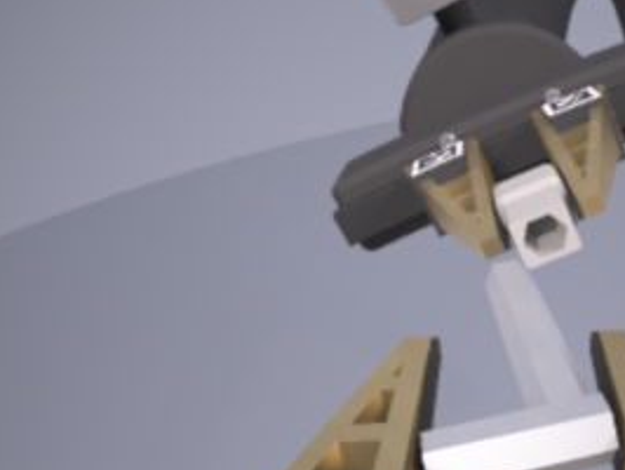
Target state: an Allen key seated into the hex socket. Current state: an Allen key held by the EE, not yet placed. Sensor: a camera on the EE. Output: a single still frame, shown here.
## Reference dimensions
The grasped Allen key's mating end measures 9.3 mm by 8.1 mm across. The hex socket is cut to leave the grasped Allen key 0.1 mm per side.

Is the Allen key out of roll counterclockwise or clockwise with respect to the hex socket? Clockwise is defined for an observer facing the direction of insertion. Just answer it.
Clockwise
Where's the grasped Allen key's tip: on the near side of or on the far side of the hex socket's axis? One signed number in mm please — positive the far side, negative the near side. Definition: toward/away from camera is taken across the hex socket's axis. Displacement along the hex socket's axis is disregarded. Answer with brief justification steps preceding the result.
Tip at [507, 279], hex socket at [545, 236]
Gap along the axis ≈ 2.4 mm
Pushed straight in, it lands at [506, 274]
Its miss has a component of 27.6 px to the far side
Scale that way ≈ 4.58 px/mm
Offset = 27.6 / 4.58 = 6.0 mm
Answer: +6.0
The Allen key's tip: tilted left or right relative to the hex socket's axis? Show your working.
Tip at [507, 279]
50 mm back along its center line: [565, 416]
If it were straight, that would be at [535, 433]
The difference has a component of 33.8 px right
At about 7.41 px/mm, that's 33.8 / 7.41 = 4.6 mm
Its back end leans asin(4.6 / 50) = 5° that way, so its tip points left
Answer: Left
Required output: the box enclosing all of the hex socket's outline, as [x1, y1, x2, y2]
[523, 214, 567, 257]
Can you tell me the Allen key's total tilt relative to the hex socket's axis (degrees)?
5°
